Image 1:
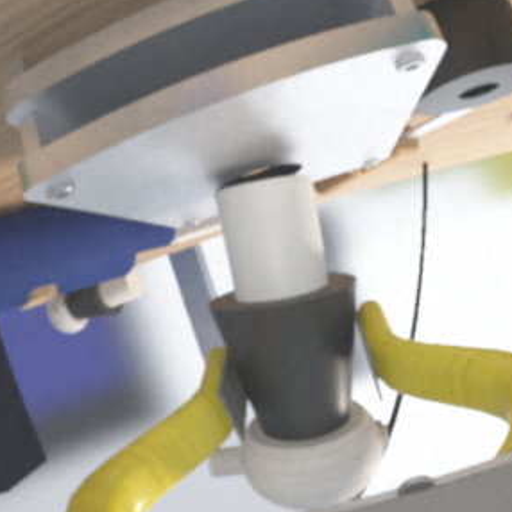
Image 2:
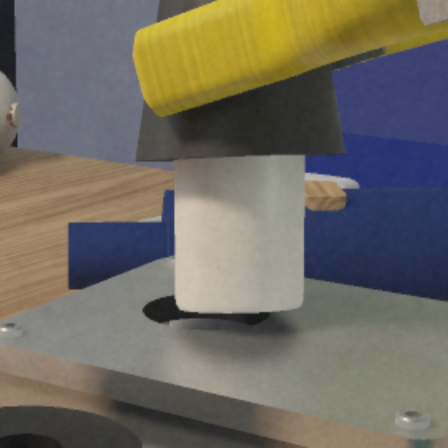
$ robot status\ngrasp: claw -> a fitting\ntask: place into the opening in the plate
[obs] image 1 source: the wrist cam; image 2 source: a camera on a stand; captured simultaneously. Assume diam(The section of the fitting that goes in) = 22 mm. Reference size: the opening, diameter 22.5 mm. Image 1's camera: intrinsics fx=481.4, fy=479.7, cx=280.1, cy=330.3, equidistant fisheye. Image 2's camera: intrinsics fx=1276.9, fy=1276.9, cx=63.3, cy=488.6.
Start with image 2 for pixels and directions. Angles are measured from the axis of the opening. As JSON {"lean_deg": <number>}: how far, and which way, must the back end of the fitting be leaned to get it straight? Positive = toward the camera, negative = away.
{"lean_deg": 11}
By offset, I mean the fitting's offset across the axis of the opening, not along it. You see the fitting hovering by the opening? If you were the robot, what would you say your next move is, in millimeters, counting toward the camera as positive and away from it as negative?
-4.5 mm
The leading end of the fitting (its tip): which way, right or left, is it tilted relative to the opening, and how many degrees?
Right, 3°
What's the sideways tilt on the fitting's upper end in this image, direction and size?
Left, 3°
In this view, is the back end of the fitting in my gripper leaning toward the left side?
Yes
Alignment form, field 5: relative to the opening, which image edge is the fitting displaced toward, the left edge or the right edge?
Right edge
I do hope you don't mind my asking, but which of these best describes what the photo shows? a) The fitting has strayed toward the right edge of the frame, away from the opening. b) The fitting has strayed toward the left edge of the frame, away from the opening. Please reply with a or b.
a
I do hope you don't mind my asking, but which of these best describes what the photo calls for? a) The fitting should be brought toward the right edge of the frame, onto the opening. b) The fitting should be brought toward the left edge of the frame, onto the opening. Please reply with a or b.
b
